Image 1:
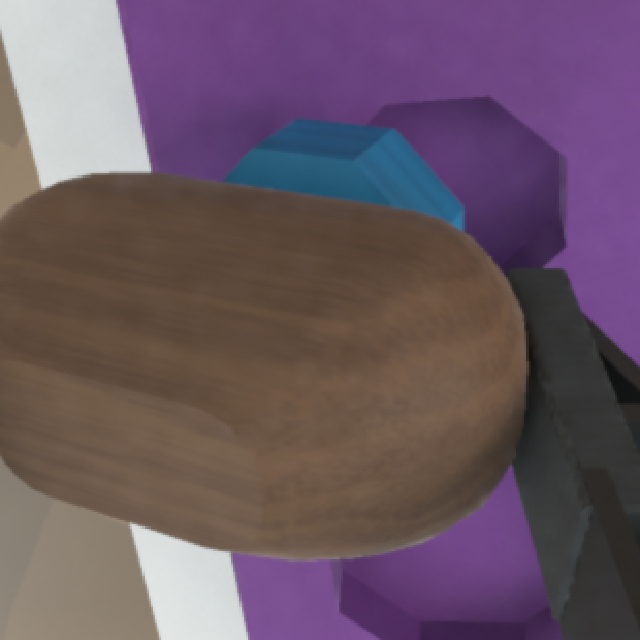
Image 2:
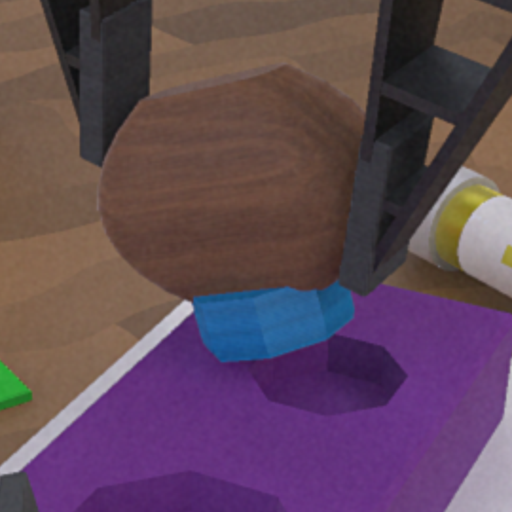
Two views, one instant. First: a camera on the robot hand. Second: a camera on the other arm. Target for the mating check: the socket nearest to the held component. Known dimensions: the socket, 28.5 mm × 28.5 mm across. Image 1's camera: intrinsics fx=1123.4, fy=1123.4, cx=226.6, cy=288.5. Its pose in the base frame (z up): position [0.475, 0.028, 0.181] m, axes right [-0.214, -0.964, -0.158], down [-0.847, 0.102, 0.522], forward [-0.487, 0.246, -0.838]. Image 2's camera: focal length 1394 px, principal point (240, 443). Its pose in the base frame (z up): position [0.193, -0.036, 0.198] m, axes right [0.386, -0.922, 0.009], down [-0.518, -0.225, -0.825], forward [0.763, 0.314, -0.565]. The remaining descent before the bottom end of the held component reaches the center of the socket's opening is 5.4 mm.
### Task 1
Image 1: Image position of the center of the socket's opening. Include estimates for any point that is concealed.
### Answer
(443, 211)

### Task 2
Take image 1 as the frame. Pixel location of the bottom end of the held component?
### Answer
(352, 232)

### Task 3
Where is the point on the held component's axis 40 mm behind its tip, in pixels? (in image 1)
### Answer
(170, 401)

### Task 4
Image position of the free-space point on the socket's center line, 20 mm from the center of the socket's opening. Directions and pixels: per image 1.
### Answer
(444, 298)

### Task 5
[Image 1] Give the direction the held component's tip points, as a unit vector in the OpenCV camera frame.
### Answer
[0.50, -0.42, 0.75]

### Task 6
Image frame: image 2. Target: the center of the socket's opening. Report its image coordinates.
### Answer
(327, 372)

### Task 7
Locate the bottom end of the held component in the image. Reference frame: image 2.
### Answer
(280, 334)

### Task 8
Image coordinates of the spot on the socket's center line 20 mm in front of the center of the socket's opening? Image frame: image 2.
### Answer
(332, 279)

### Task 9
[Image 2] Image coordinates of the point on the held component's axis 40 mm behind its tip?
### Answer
(225, 130)

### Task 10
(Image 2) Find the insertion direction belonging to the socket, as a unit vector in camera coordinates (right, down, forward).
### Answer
[-0.01, 0.83, 0.56]

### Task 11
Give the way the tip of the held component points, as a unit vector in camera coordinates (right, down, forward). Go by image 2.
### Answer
[0.26, 0.91, 0.33]

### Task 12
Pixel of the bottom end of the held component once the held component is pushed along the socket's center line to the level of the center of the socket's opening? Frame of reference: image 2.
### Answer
(279, 358)

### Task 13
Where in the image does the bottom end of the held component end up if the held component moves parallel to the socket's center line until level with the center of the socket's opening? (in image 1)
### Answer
(355, 211)

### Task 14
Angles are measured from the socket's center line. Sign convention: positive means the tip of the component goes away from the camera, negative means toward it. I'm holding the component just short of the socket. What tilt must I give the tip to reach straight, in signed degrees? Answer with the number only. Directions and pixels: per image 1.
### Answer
-3

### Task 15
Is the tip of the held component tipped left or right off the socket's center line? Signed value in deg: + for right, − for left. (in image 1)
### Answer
21

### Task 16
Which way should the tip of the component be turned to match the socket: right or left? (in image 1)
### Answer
Left

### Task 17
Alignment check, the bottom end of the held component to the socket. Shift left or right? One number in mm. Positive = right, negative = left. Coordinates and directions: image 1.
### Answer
10.6

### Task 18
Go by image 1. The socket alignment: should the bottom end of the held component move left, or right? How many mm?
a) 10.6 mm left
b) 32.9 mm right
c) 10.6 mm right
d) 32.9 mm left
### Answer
c

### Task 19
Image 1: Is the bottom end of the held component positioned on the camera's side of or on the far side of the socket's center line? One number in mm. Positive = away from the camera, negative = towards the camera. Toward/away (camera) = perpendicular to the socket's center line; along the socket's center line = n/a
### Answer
0.7

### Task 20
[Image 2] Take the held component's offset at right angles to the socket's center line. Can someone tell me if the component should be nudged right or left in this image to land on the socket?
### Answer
It should be nudged right.

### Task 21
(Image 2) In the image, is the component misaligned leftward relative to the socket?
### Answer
Yes
